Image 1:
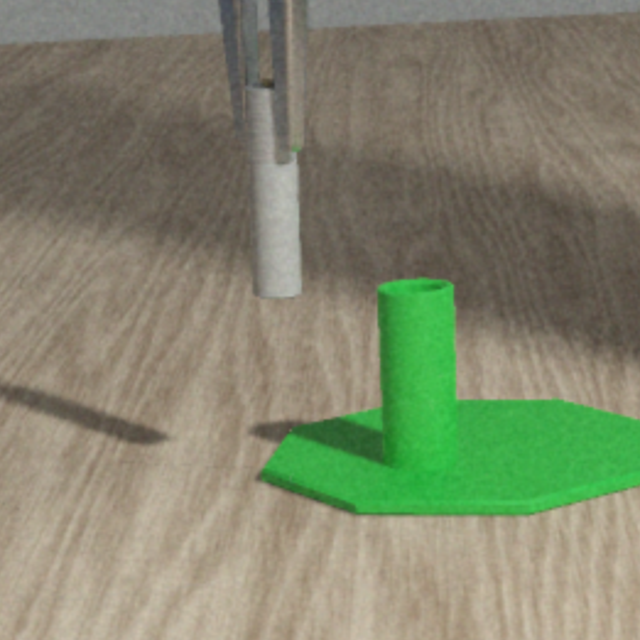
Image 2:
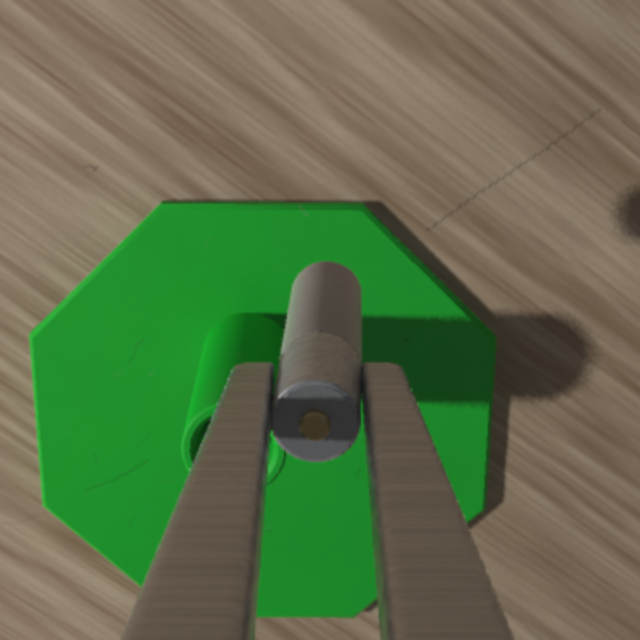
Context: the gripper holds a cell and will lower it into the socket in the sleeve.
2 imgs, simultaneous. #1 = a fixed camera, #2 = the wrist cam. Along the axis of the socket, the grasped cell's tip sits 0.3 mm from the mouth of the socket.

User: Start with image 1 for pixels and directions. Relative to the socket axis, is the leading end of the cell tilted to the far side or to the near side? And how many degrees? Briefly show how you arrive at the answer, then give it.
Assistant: If it were straight, the cell would be seen about 79° from end-on
It's seen about 77° from end-on
Its back end leans 79 - 77 = 2° to the near side, so its leading end points to the far side
Final answer: Far side, 2°
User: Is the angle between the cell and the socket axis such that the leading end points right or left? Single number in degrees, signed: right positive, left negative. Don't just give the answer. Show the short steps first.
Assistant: Leading end at (277,294)
30 mm back along its center line: (272,153)
If it were straight, that would be at (269,152)
The difference has a component of 2.8 px right
At about 4.76 px/mm, that's 2.8 / 4.76 = 0.6 mm
Its back end leans asin(0.6 / 30) = 1° that way, so its leading end points left
Final answer: -1
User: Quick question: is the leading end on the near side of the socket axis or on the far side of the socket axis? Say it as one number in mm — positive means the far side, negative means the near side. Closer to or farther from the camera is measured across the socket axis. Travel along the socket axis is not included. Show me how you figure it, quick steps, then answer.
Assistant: Image 1: leading end at (277,294), socket at (415,286)
Image 2: leading end at (326,293), socket at (233,450)
Let g be the gap along the axis, d the offset away from image 1's camera, and s the offset to the right in image 1
s ≈ -29.7 mm
In image 1 it looks -0.5 mm out along the axis: 0.98 g + 0.19 d + 0.01 s = -0.5
In image 2 it looks 10.5 mm across the axis (right is positive): 0.89 d - 0.45 s = 10.5
Solving: g = 0.4 mm, d = -3.2 mm
Final answer: -3.2
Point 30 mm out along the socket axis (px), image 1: (410,144)
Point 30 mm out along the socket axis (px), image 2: (219,553)
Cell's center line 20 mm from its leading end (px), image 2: (322,344)
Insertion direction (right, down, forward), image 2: [0.00, -0.34, 0.94]
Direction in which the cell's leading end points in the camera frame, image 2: [0.04, -0.34, 0.94]
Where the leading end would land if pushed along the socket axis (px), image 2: (326,293)
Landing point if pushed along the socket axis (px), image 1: (277,296)
